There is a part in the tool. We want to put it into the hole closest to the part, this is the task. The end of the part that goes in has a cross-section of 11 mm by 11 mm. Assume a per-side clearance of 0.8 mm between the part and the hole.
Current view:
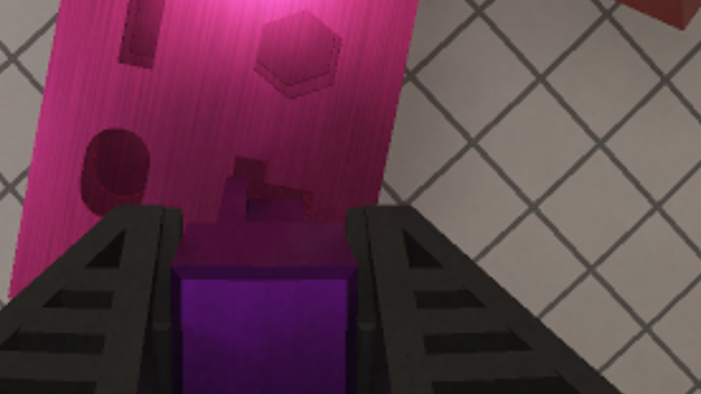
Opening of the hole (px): [268, 204]
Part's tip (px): [264, 212]
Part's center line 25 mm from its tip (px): [264, 239]
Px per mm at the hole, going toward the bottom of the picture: 6.3
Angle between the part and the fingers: 30 degrees
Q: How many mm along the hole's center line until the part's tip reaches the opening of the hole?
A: Unclear when looking along the axis: probably 0 to 13 mm. A look from the side would help.
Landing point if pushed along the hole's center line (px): [264, 203]
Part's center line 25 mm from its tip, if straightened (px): [263, 253]
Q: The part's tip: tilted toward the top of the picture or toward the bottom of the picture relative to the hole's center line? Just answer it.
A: Down
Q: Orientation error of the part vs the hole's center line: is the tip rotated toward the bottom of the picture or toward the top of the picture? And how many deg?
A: Down, 5 degrees
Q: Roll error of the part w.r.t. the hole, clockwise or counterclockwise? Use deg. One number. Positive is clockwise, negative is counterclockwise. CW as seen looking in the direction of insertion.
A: -11
